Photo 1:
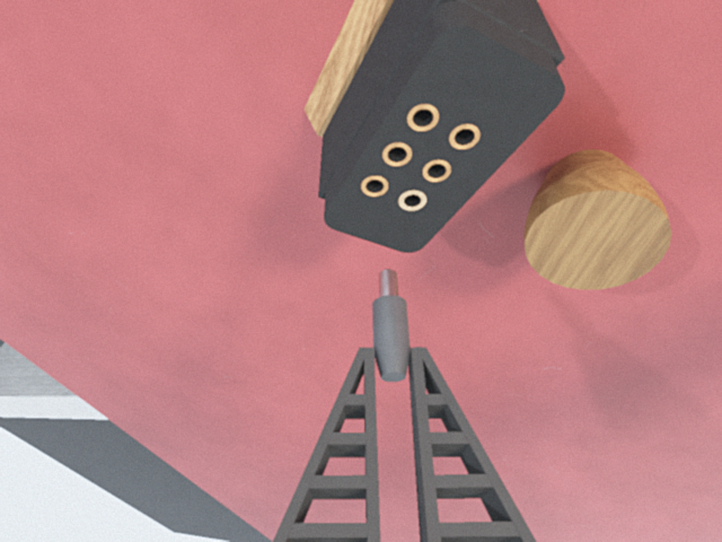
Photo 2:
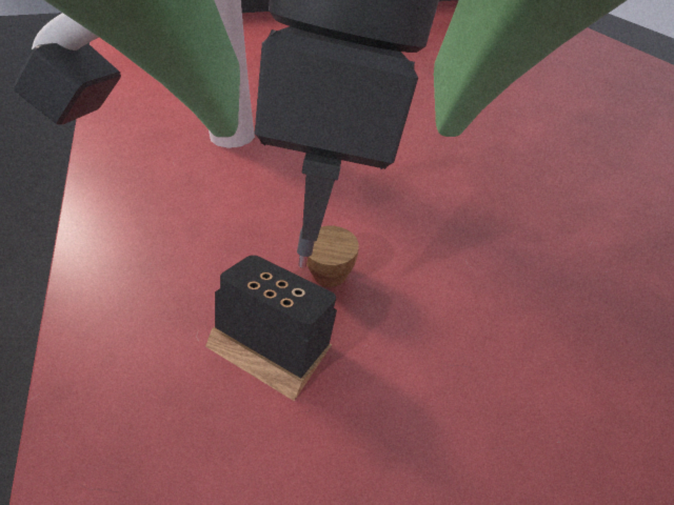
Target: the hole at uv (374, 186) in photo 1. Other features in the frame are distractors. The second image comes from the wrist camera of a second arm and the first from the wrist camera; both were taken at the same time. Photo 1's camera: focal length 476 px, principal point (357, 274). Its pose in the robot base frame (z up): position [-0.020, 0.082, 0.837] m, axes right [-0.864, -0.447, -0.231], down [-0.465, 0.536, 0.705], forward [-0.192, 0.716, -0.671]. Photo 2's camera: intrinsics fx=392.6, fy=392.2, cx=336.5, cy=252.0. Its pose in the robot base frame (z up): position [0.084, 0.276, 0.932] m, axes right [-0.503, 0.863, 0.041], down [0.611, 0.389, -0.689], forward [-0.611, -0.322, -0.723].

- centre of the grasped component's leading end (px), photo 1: (387, 272)
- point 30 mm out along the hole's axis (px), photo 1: (376, 259)
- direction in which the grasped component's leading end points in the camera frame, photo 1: [-0.01, -0.82, 0.58]
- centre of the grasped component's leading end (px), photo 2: (302, 266)
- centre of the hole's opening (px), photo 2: (286, 302)
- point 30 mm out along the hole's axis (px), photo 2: (291, 267)
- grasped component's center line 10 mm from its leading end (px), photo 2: (304, 253)
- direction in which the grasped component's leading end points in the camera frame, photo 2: [-0.19, 0.82, 0.53]
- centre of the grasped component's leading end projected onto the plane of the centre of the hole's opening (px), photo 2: (296, 300)
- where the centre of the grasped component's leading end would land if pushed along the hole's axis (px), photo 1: (384, 200)
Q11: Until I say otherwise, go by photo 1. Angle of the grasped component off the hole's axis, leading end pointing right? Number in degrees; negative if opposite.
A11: -0.4
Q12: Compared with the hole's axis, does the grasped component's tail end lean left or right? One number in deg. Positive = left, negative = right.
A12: -0.4
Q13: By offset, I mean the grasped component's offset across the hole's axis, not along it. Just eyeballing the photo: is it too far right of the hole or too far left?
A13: It's too far right.
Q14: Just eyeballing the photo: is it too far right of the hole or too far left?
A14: It's too far right.
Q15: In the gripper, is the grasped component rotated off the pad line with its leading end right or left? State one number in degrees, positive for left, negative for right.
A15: 0.0
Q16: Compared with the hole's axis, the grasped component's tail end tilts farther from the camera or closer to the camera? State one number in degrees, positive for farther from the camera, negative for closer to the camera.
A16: 1.5
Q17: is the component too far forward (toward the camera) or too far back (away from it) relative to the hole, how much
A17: too far back, 7 mm
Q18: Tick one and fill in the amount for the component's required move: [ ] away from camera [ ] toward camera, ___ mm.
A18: Toward camera, 7 mm
